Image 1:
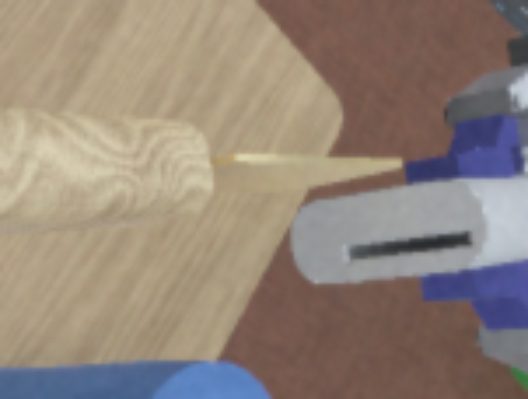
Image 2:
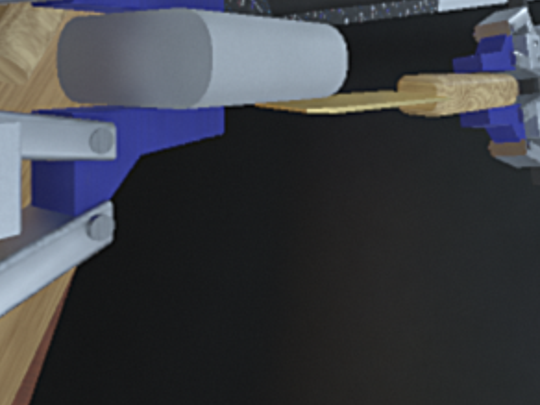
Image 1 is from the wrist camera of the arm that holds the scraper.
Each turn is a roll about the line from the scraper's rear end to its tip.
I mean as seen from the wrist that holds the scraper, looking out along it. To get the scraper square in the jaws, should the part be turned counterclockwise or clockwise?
Clockwise

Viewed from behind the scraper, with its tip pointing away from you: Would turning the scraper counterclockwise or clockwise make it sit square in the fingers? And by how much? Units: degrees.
Clockwise, 11 deg

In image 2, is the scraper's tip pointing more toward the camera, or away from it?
Toward

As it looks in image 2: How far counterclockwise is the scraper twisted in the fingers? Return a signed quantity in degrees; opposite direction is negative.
-11

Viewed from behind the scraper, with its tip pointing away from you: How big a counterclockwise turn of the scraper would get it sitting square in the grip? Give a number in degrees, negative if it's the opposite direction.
-11
